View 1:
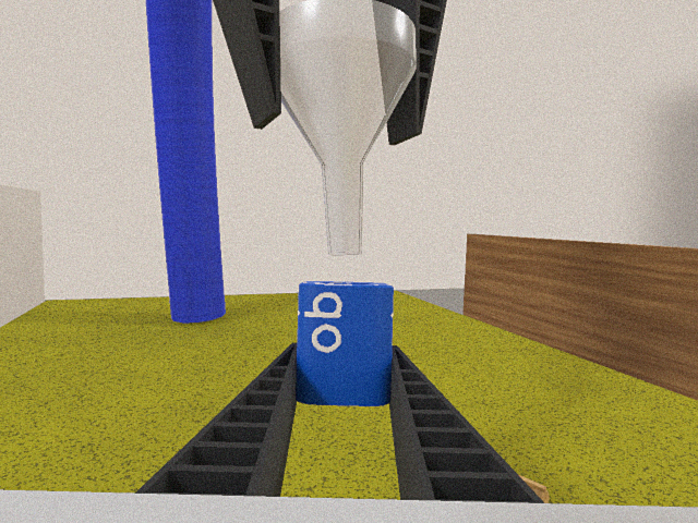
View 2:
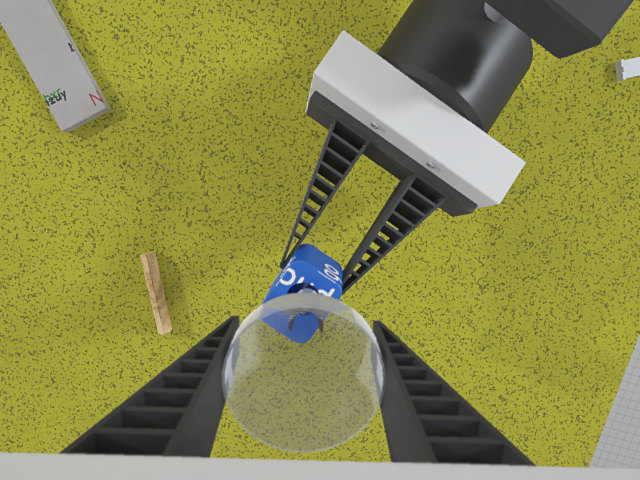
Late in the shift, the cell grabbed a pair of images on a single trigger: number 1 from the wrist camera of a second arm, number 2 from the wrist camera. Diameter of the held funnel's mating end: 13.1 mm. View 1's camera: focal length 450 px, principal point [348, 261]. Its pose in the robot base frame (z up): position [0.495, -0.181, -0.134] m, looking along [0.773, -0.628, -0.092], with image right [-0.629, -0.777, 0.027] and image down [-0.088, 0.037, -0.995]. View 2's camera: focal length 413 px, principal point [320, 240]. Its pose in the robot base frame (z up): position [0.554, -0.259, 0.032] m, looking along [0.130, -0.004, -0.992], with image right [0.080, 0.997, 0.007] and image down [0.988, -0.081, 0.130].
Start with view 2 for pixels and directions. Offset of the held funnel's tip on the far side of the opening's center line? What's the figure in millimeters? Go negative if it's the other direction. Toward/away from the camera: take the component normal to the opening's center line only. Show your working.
View 2: leading end at [307, 299], opening at [303, 299]
View 1: leading end at [345, 254], opening at [345, 283]
Let g be the gap along the axis, d the offset away from view 2's camera, and s the offset to the right in view 2
s ≈ 1.8 mm
In view 2 it looks -0.2 mm out along the axis: 0.37 g + 0.93 d - 0.01 s = -0.2
In view 1 it looks 8.8 mm out along the axis: 1.0 g + 0.03 d - 0.01 s = 8.8
Solving: g = 8.9 mm, d = -3.7 mm
Final answer: -3.7
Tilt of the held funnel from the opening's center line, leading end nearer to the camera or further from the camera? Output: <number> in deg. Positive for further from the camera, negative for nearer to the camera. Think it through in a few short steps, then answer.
Leading end at [307, 299]
50 mm back along its center line: [305, 354]
If it were straight, that would be at [293, 355]
The difference has a component of 3.7 px nearer to the camera
At about 2.81 px/mm, that's 3.7 / 2.81 = 1.3 mm
Its back end leans asin(1.3 / 50) = 1° that way, so its leading end points further from the camera
Final answer: 1
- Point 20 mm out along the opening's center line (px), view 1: [347, 220]
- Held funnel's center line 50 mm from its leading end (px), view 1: [340, 92]
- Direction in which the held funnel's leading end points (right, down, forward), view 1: [0.03, 1.00, 0.03]
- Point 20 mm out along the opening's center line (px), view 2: [298, 316]
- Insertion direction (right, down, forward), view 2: [0.06, -0.22, 0.97]
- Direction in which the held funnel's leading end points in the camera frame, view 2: [-0.02, -0.21, 0.98]
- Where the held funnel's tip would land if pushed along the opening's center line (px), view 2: [308, 292]
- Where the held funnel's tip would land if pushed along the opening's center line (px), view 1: [344, 283]
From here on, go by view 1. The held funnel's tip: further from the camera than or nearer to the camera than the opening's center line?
Nearer
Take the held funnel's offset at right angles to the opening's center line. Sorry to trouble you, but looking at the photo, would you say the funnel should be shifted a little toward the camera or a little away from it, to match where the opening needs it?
away
